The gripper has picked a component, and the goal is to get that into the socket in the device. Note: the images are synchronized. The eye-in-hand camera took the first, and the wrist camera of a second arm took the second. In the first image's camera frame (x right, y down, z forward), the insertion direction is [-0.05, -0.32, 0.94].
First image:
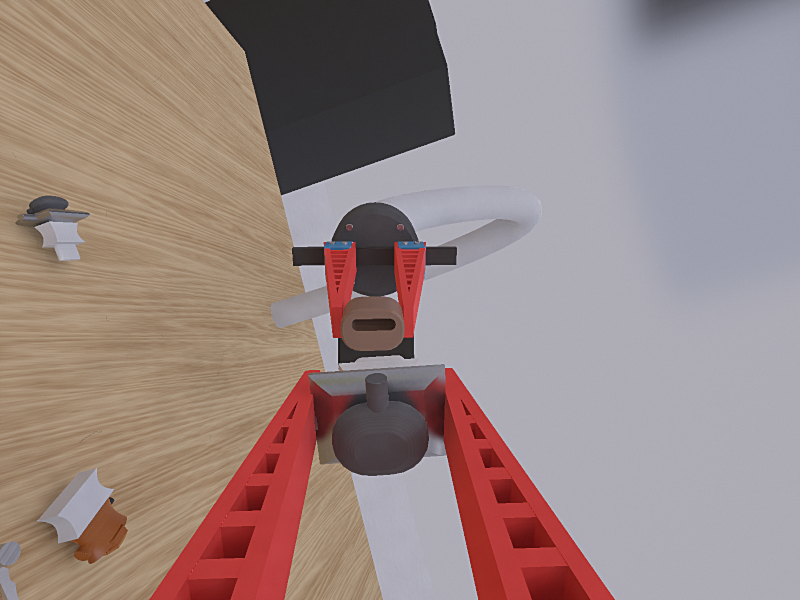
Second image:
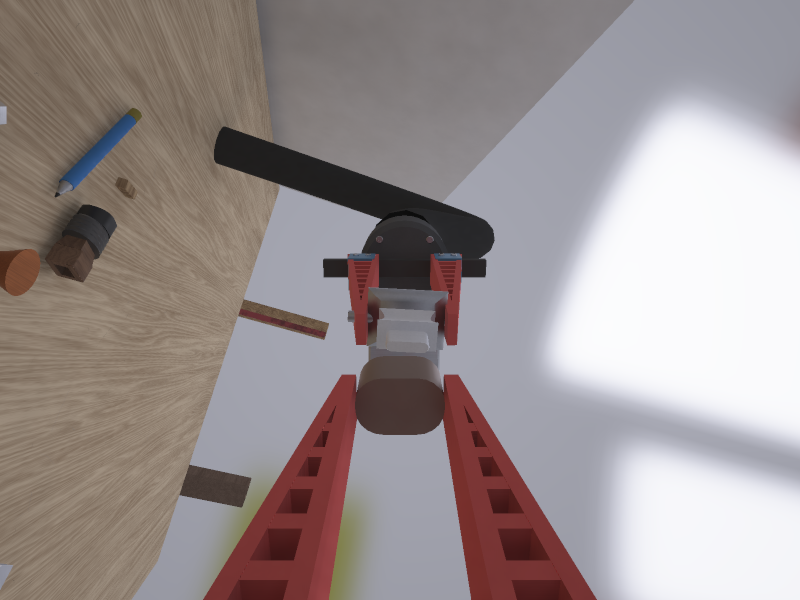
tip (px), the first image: (379, 362)
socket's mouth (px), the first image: (373, 324)
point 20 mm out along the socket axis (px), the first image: (373, 345)
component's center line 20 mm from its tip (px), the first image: (380, 393)
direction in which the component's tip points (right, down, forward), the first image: [-0.05, -0.32, 0.94]
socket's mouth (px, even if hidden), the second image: (401, 388)
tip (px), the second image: (407, 347)
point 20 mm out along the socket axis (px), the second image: (401, 361)
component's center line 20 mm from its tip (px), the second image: (406, 328)
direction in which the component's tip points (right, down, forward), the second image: [0.00, 0.30, -0.95]
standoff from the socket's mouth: 30.3 mm
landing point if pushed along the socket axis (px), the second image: (408, 384)
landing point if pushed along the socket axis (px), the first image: (379, 327)
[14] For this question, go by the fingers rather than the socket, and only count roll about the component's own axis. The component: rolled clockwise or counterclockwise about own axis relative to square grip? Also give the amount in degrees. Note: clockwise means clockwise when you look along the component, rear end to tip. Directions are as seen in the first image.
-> counterclockwise, 3.2°
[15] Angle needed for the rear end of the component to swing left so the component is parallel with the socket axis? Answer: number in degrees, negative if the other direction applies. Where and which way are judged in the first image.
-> 0.0
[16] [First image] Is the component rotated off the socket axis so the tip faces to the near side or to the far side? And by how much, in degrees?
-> 0.0°
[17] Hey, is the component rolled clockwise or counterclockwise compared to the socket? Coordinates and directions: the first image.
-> counterclockwise
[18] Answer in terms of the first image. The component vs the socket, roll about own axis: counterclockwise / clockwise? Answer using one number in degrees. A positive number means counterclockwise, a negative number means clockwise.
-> +3.2
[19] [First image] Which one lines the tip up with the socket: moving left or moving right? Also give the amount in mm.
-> left, 2.4 mm
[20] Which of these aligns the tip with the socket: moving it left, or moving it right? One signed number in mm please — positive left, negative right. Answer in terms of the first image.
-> +2.4
